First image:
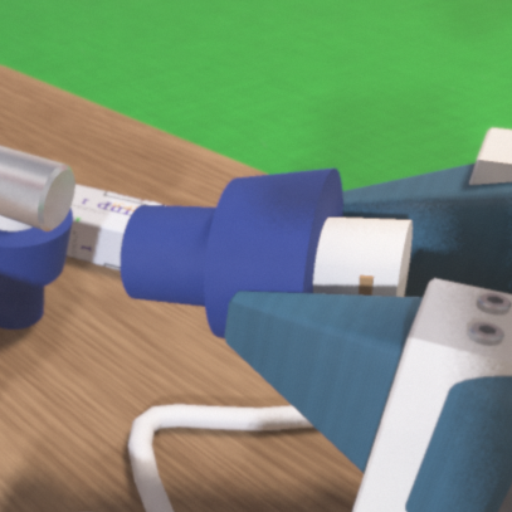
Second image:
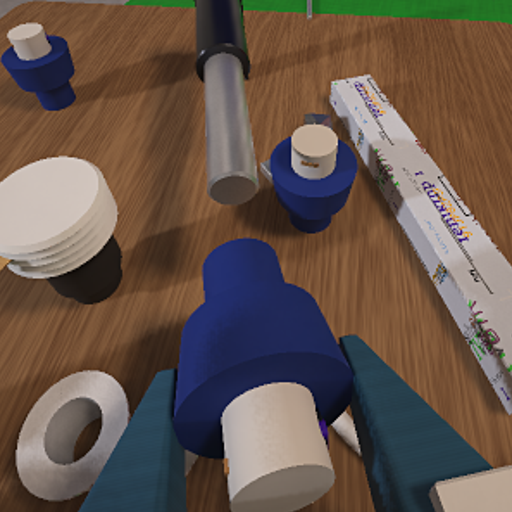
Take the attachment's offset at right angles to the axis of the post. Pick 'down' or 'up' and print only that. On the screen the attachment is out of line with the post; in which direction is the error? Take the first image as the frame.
down
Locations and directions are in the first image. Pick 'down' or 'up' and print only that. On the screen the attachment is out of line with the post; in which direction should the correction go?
up
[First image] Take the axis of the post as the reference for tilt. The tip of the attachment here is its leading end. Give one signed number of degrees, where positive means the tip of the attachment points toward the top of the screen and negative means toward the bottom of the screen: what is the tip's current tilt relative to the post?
-13
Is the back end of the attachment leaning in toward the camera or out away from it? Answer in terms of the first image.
toward
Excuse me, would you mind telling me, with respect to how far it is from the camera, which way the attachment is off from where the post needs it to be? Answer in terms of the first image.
Too far from the camera
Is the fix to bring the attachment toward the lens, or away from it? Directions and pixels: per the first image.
Toward the lens, 3.9 mm.
